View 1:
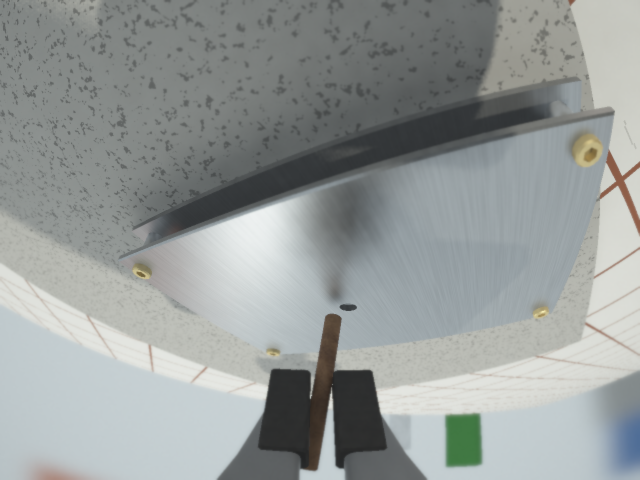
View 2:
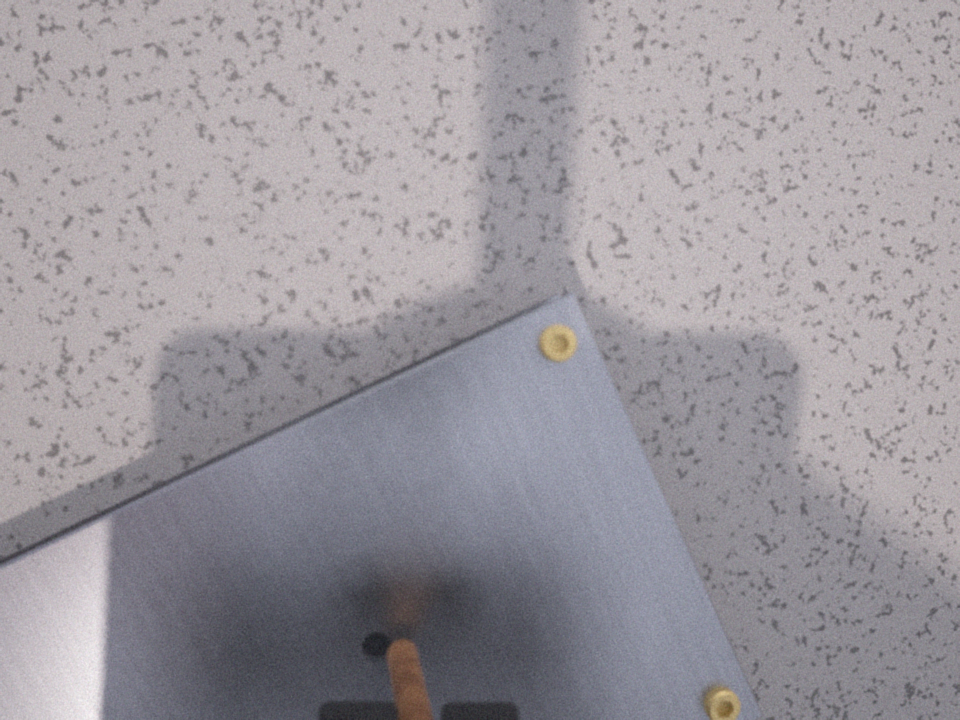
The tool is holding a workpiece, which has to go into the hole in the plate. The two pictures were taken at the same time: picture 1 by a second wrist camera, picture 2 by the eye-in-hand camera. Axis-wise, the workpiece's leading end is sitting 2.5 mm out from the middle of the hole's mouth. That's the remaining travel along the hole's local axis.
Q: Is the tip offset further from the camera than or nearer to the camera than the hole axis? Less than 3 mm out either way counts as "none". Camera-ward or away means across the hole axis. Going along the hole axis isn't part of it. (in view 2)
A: none
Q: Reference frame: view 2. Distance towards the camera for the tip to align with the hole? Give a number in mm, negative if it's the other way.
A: -0.4
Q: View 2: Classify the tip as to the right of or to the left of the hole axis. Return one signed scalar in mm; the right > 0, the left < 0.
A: 3.5
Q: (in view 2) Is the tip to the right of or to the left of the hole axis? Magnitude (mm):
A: 3.5 mm right
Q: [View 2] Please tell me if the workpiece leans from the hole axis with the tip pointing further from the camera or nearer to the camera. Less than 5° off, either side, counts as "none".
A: none
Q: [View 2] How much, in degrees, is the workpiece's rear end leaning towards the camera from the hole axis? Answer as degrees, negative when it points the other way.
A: -2
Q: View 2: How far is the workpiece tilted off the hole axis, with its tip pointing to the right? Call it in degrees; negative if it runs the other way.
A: -5
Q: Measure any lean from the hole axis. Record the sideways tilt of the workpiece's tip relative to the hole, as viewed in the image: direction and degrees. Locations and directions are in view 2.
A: Left, 5°
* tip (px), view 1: (333, 316)
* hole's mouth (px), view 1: (348, 307)
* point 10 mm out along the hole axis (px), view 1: (347, 345)
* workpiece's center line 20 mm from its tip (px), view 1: (320, 395)
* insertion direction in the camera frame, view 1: [0.07, -0.79, 0.61]
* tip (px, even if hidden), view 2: (401, 652)
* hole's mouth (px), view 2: (376, 647)
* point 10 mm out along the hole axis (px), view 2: (374, 684)
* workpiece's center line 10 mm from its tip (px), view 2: (409, 693)
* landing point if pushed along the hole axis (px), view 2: (401, 643)
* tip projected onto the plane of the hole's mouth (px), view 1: (334, 307)
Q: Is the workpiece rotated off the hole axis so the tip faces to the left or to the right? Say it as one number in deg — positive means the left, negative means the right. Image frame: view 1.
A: -5
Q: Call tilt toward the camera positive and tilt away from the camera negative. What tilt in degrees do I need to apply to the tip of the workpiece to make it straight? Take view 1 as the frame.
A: +2°
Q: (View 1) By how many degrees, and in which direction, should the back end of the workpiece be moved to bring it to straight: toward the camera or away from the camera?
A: 2°, away from the camera
